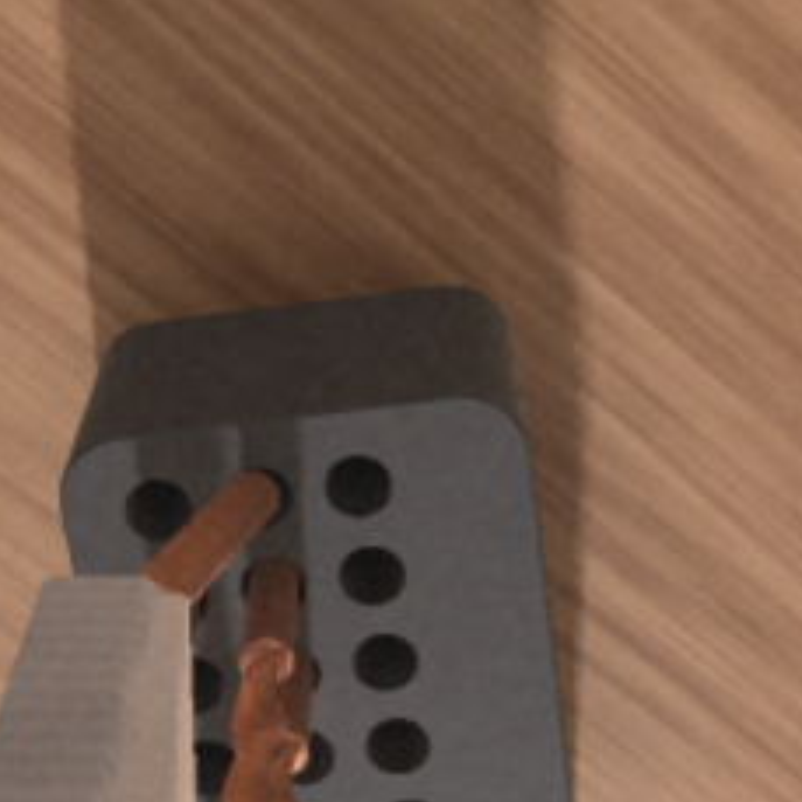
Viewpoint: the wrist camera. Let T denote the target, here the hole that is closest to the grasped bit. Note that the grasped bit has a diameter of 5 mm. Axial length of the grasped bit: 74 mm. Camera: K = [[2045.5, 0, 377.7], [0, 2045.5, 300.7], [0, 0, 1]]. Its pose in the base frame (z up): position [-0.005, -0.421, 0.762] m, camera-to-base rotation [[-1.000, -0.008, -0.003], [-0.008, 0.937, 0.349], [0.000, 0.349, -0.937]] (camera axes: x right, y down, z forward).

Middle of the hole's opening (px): x=258, y=498
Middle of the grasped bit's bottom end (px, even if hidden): x=255, y=494
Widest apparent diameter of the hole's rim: 69 px
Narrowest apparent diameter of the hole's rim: 62 px
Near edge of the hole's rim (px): x=262, y=467
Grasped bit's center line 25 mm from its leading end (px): x=176, y=577
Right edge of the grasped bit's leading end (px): x=275, y=498
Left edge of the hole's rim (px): x=223, y=494
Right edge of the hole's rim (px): x=292, y=502
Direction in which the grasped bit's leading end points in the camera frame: [0.21, -0.19, 0.96]
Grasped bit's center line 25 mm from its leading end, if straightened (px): x=238, y=624
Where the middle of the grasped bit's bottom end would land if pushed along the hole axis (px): x=257, y=475

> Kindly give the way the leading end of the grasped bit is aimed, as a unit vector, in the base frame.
[-0.21, 0.16, -0.97]

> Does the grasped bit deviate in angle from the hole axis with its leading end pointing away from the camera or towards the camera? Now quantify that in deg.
Away, 8°

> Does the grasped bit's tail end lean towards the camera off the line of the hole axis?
Yes

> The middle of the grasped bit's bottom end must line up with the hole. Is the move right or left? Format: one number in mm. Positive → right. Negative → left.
+0.4

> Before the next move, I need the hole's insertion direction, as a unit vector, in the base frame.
[0.00, 0.00, -1.00]

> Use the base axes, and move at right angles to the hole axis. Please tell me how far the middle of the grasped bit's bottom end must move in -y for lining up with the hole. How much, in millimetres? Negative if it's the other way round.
-2.5

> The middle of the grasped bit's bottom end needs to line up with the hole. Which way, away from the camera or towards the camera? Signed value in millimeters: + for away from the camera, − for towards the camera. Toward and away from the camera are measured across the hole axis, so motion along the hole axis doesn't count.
+2.4

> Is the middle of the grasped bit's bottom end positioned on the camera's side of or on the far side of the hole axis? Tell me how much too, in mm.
Camera's side, 2.4 mm

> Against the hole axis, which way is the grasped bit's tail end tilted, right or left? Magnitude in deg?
Left, 13°
